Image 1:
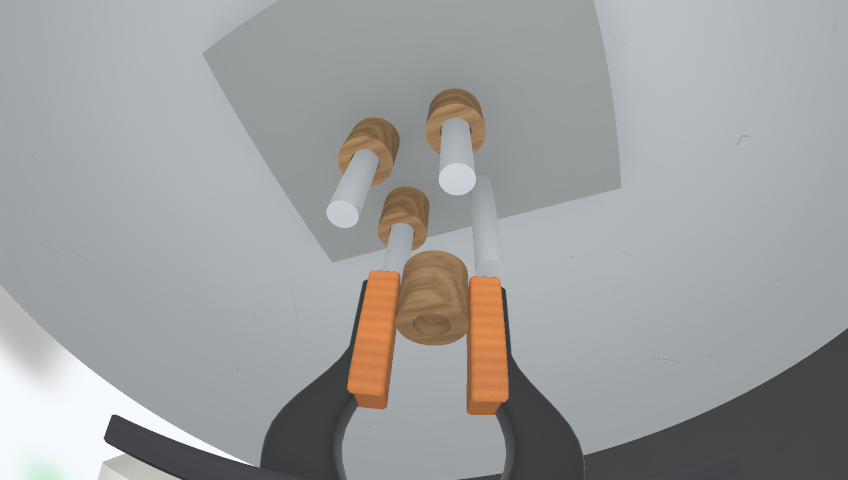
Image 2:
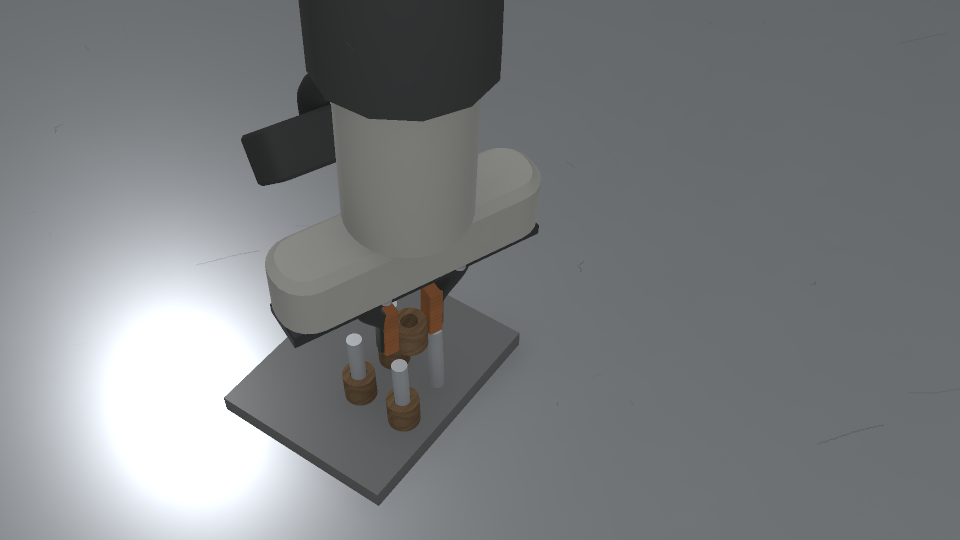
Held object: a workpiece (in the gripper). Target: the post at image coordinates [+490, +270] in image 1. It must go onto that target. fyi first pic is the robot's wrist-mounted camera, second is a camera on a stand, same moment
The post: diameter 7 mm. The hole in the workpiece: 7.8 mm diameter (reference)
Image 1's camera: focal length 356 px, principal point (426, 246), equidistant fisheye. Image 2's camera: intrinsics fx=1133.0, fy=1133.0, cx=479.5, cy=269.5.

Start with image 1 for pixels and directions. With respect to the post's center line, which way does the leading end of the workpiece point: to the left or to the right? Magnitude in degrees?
1° right
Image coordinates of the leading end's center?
(435, 273)
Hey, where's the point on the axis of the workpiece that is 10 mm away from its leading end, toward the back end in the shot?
(433, 306)
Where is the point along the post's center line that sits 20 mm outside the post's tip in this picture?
(497, 342)
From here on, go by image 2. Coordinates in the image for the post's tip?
(434, 328)
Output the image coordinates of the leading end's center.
(411, 342)
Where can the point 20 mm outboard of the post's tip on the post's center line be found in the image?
(432, 298)
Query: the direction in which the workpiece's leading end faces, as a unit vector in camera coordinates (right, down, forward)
[0.02, 0.67, 0.74]
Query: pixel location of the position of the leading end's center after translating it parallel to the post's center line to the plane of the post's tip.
(411, 343)
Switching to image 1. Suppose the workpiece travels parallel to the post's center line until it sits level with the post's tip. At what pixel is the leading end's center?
(435, 273)
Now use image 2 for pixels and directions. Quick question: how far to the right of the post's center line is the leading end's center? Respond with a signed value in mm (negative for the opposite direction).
-10.5
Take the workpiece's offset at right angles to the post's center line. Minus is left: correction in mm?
10.5 mm
